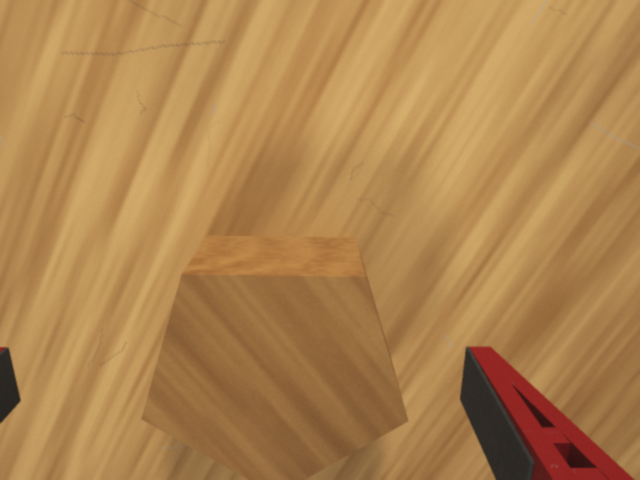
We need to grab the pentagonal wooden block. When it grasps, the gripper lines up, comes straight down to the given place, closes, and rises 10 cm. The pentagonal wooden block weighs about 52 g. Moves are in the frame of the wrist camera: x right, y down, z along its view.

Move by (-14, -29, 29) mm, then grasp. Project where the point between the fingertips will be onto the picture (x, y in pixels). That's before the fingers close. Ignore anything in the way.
(206, 231)

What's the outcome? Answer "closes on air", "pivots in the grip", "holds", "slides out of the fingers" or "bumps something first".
slides out of the fingers

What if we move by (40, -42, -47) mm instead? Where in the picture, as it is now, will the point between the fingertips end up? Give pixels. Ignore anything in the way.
(549, 97)

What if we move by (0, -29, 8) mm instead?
(246, 229)
